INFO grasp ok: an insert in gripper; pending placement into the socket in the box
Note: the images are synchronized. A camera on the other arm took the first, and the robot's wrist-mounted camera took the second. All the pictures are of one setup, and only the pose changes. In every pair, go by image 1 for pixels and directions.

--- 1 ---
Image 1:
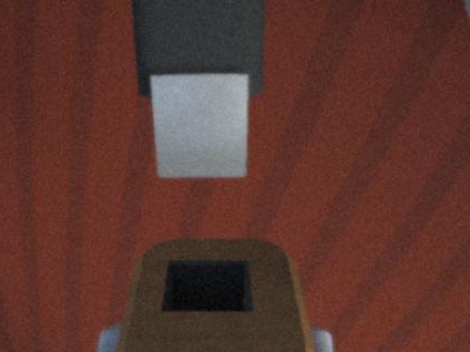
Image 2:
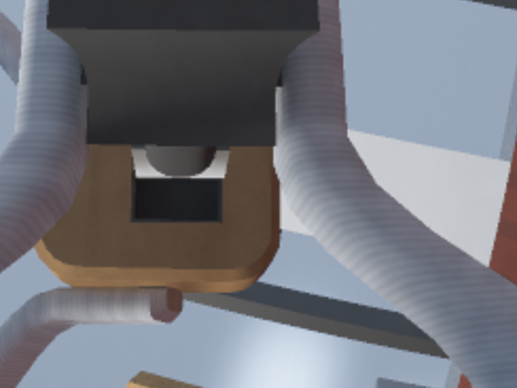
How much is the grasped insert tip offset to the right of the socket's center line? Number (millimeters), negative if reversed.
0
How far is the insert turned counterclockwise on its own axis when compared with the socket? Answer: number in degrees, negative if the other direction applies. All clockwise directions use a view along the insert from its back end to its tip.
0
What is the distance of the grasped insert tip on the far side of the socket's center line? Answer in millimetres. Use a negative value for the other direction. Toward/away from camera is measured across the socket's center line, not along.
0
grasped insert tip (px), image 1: [202, 162]
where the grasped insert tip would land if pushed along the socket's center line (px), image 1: [205, 282]

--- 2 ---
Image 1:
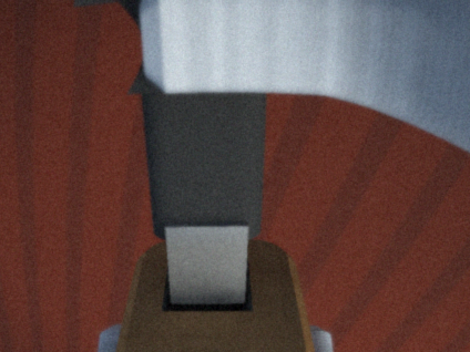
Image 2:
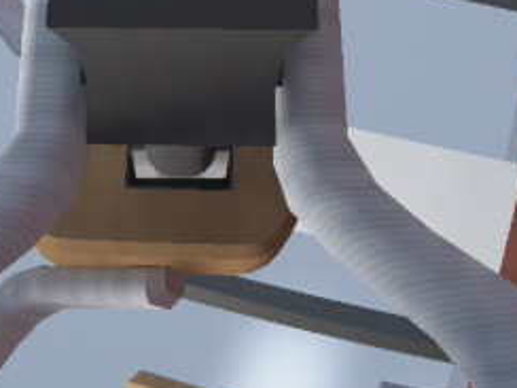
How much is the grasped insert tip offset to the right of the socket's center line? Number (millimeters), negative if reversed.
0
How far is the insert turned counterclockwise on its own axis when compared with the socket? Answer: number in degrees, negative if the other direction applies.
1
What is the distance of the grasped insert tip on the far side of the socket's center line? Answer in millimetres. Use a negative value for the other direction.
0
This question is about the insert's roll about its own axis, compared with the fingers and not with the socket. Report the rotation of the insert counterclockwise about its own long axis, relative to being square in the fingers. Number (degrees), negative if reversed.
0
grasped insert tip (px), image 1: [207, 283]
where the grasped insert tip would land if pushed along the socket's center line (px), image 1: [207, 283]

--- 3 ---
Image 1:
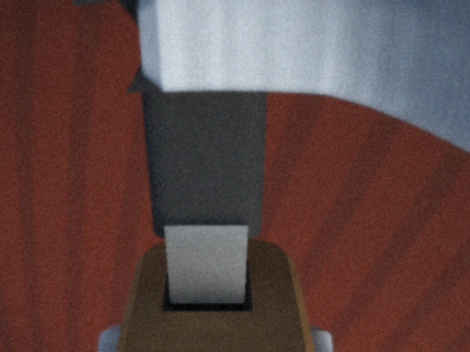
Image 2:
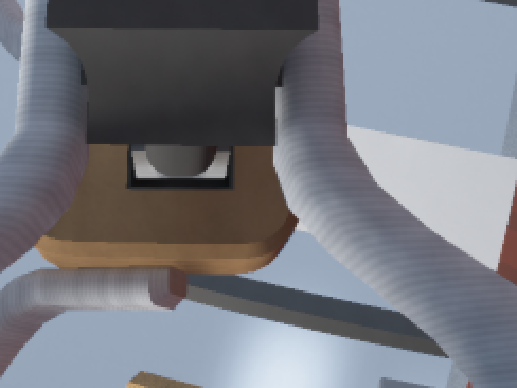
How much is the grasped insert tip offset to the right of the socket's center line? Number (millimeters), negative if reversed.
0
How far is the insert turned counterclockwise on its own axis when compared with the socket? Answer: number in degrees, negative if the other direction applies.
0
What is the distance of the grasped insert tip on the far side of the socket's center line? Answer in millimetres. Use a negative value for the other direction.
0
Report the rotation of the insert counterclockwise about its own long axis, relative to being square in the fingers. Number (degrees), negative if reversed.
0
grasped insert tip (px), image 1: [207, 282]
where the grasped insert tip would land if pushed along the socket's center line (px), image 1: [207, 284]

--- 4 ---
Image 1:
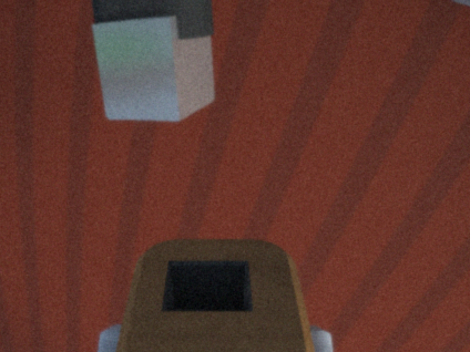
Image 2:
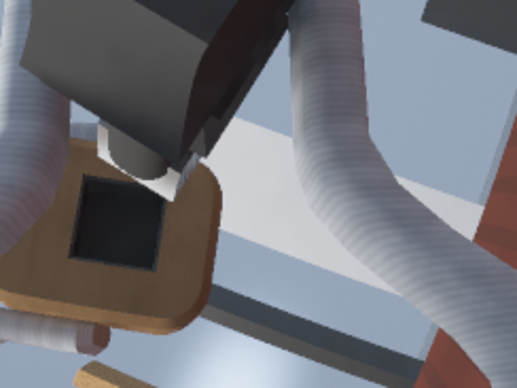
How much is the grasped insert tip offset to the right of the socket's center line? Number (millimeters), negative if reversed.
-5
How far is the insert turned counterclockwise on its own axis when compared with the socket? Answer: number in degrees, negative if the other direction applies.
-23
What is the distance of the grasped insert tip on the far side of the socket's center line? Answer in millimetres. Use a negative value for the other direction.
5
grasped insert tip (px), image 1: [162, 109]
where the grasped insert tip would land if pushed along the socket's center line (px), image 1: [172, 268]

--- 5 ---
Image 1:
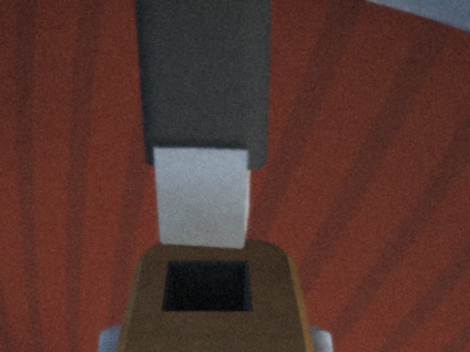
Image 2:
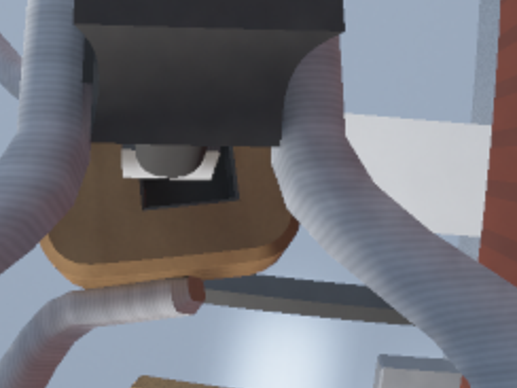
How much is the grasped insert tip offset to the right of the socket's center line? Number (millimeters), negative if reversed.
0
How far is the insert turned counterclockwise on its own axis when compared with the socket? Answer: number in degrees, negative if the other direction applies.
-7
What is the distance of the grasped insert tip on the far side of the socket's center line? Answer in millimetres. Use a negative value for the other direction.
-2
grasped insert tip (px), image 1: [207, 228]
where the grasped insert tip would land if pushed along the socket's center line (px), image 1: [208, 293]

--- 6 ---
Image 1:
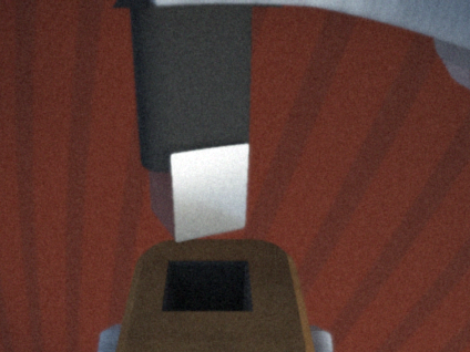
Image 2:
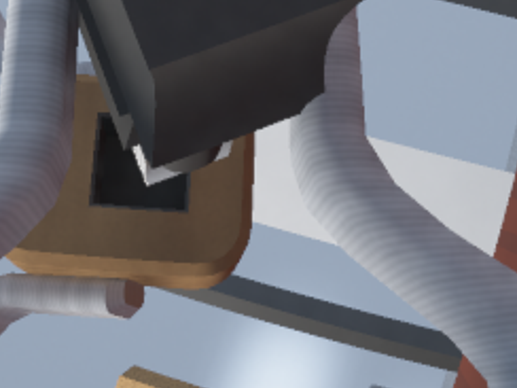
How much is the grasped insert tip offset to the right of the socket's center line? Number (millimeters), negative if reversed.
-2
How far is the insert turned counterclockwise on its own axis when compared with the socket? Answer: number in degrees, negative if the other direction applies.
25
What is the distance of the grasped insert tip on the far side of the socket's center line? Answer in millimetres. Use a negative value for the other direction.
4
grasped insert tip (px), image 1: [196, 219]
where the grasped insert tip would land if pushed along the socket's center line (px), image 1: [198, 269]
